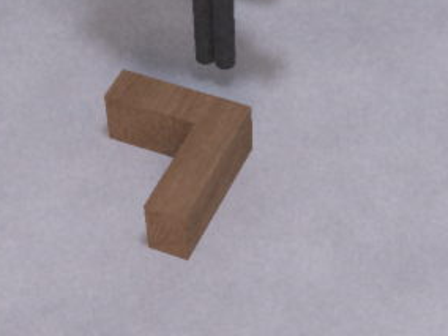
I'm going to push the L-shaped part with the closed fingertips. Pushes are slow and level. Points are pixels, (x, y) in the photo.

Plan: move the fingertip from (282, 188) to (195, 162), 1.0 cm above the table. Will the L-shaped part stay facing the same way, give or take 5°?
Yes
